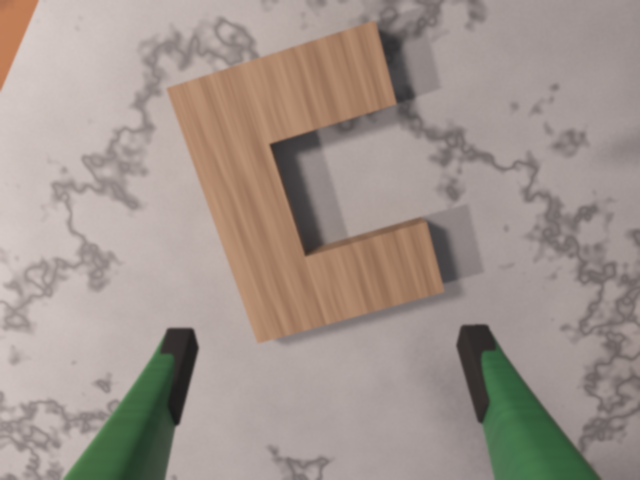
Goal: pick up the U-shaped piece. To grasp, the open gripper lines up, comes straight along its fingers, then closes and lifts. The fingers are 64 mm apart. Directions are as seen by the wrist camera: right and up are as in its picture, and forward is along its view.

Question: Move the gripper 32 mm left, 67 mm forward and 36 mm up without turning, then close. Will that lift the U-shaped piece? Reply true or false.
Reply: true

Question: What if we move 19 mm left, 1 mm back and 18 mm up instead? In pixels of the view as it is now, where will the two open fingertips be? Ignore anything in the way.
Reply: (119, 264) and (381, 261)

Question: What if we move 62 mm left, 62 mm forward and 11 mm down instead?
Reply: (77, 332) and (246, 331)
